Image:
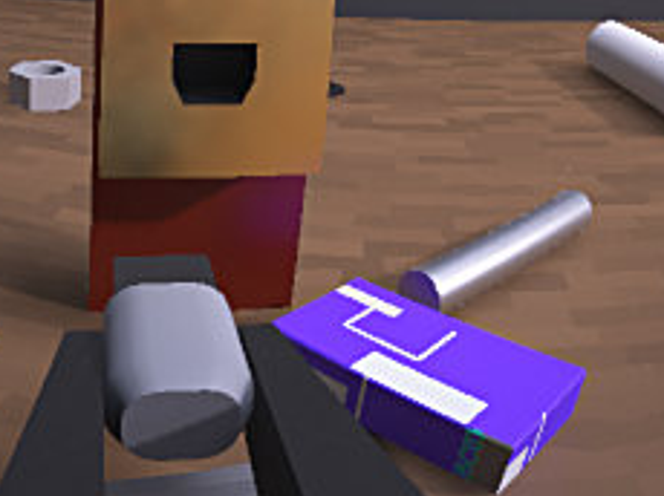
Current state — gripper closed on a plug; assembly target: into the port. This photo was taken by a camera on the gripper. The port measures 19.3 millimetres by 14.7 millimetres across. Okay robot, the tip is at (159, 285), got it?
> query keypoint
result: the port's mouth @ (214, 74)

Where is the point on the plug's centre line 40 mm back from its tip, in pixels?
(176, 391)
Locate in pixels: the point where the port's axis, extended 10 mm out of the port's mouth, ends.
(221, 86)
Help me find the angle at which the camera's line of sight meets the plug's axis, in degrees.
27 degrees
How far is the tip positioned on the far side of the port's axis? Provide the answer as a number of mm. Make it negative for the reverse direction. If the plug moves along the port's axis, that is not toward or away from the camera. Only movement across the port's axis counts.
32
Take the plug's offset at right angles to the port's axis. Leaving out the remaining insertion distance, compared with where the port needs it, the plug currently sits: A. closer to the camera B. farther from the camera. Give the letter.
B
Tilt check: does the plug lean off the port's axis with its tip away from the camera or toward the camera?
Away
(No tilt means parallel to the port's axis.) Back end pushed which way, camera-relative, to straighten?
Away from the camera.
